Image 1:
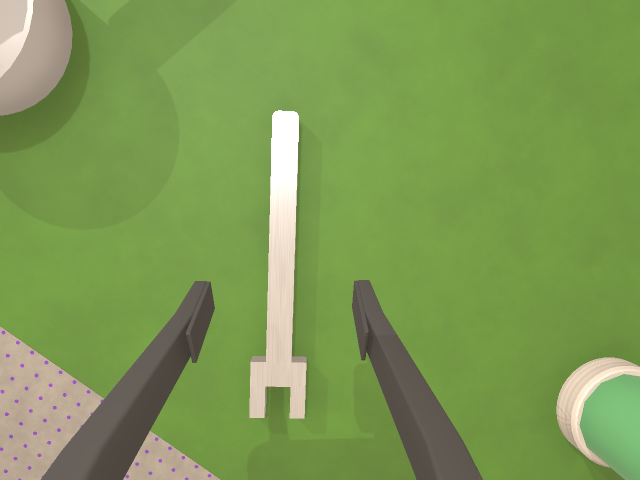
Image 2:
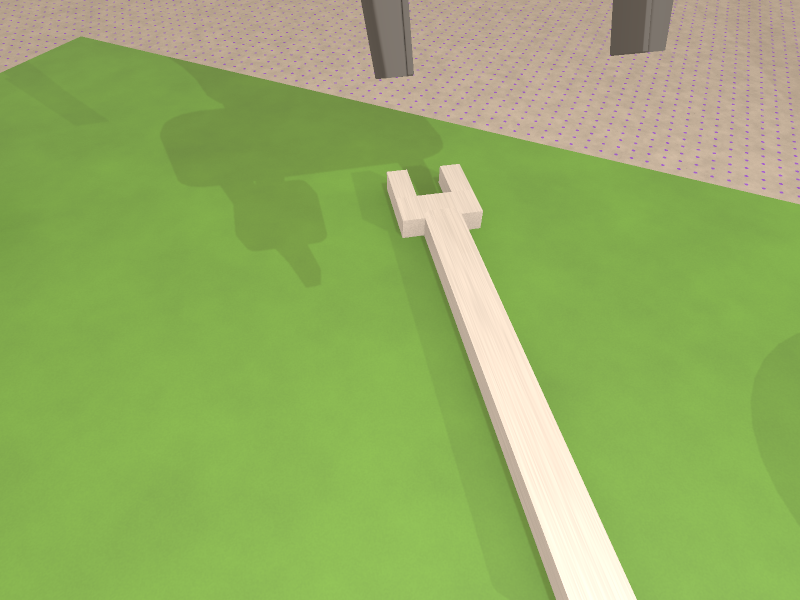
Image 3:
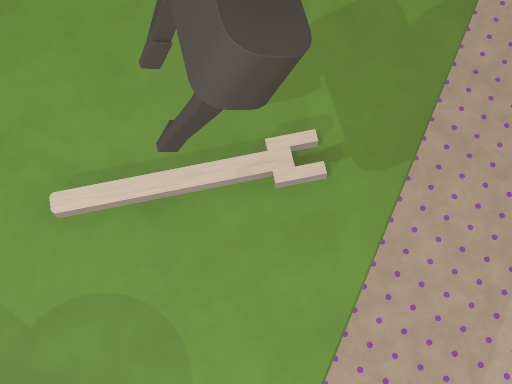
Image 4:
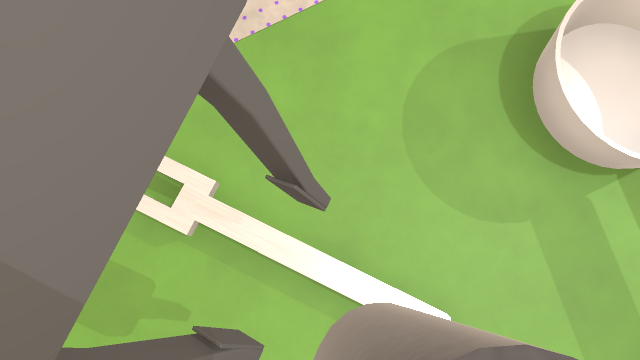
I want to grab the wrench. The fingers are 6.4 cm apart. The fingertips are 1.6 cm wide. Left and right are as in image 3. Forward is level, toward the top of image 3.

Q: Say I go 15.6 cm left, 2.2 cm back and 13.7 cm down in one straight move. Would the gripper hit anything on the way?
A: Yes
